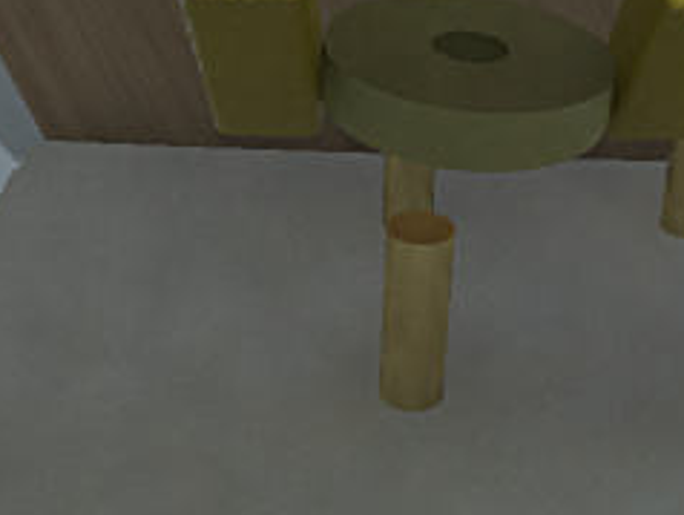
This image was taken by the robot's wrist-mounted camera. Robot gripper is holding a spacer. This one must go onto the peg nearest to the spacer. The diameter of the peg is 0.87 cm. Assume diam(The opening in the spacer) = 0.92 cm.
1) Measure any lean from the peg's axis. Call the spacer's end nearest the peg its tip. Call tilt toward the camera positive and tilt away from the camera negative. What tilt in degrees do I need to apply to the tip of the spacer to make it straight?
+3.2°

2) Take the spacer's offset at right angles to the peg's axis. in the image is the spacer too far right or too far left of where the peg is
too far right

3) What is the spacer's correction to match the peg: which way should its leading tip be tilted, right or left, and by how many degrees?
Right, 2.8 degrees

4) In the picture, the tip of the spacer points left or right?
left
